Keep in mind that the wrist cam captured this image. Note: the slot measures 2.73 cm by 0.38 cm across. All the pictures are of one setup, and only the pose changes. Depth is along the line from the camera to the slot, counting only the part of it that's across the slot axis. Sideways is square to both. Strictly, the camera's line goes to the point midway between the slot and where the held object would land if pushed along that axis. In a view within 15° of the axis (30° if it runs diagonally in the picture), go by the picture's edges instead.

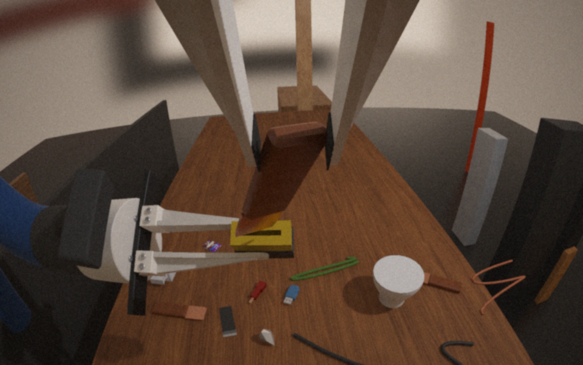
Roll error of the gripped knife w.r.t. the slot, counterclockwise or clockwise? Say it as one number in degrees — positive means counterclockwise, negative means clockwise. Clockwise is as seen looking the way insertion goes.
+22

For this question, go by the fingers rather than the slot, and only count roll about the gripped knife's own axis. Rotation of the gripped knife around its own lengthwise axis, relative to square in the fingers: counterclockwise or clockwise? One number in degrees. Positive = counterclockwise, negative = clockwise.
+23

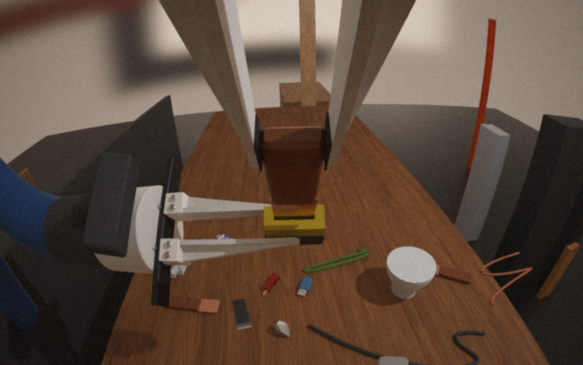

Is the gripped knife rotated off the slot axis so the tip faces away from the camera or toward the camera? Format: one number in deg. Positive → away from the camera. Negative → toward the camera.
0

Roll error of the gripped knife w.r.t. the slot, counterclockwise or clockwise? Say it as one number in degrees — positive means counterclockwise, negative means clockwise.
0

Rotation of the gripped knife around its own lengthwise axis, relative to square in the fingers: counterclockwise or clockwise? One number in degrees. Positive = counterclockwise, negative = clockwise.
0

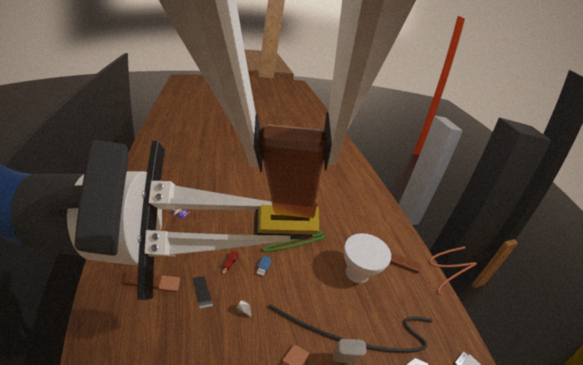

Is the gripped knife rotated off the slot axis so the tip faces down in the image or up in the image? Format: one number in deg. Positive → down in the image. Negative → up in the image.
+6

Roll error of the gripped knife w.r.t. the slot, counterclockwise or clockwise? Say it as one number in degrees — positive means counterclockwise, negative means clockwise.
-8

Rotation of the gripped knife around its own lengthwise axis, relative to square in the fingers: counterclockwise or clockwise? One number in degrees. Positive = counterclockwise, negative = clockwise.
-8
